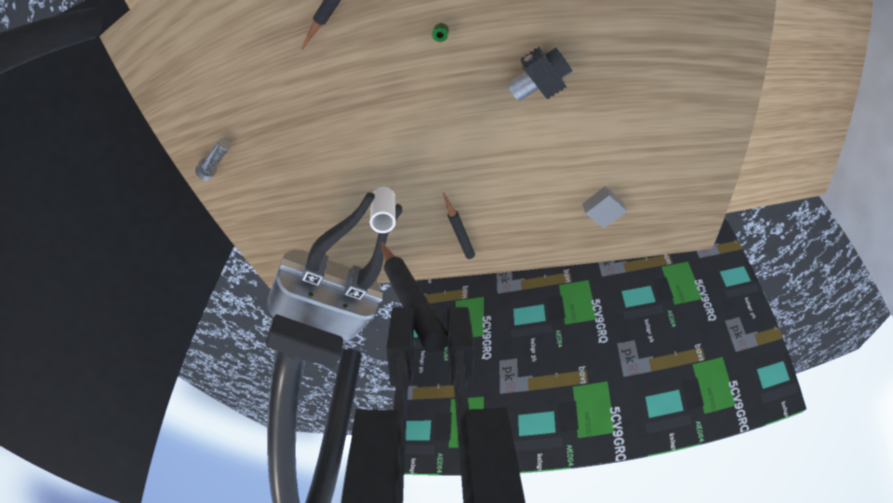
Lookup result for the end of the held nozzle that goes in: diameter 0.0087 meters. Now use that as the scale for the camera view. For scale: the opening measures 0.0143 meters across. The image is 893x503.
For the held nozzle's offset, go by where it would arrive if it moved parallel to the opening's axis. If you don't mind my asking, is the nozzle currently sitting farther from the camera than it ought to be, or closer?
farther
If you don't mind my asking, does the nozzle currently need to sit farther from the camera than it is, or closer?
closer
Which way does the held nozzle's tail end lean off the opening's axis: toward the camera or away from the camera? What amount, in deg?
Toward, 13°
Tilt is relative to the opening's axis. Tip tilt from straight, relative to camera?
13° away from the camera.
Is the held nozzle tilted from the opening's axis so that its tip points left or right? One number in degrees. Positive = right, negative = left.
-13
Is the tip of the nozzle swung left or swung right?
It's swung left.
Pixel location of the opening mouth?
(382, 222)
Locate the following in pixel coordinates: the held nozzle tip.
(382, 243)
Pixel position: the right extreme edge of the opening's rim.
(393, 222)
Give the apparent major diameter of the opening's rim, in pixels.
21 px
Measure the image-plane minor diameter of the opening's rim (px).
17 px
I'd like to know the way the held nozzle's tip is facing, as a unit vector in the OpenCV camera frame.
[-0.37, -0.43, 0.82]
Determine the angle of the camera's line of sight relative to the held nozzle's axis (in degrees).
28°
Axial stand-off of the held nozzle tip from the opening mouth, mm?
17.2 mm
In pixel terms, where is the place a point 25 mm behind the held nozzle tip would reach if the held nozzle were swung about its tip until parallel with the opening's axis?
(381, 269)
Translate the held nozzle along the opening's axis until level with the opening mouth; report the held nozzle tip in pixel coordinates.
(382, 227)
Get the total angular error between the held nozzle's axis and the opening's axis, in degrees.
19°
